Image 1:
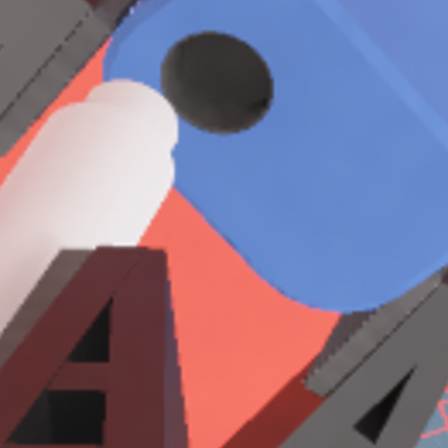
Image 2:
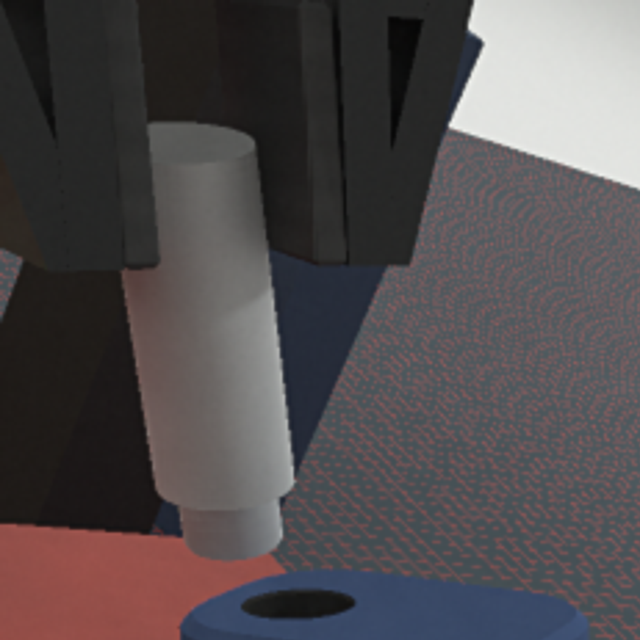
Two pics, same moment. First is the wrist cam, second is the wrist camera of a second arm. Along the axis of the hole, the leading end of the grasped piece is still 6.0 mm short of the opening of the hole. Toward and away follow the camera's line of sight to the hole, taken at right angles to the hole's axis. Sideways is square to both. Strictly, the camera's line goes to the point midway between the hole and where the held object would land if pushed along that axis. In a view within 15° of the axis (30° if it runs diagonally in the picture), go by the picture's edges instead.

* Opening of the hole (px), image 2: (299, 604)

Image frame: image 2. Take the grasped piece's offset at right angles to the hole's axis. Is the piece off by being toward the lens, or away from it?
Toward the lens, 1.8 mm.

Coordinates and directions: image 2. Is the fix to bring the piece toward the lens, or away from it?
Away from the lens, 1.8 mm.
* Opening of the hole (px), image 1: (217, 83)

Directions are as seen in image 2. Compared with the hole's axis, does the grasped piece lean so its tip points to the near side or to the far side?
Far side

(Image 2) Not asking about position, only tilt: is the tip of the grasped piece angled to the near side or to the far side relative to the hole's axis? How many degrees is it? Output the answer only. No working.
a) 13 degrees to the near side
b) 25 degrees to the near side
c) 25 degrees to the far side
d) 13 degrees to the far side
d

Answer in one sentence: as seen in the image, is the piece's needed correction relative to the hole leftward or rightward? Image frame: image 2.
Its needed correction is rightward.

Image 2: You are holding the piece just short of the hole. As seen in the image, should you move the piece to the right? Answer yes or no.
Yes
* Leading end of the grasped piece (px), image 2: (234, 540)
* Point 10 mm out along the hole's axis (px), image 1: (181, 136)

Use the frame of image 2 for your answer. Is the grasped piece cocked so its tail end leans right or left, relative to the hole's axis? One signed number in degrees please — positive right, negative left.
-2
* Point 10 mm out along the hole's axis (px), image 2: (290, 483)
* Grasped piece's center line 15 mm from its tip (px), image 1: (53, 240)
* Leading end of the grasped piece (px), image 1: (133, 117)
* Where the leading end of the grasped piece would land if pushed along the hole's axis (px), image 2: (240, 613)
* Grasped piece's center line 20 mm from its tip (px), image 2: (200, 297)
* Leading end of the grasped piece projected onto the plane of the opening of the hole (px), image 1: (155, 86)
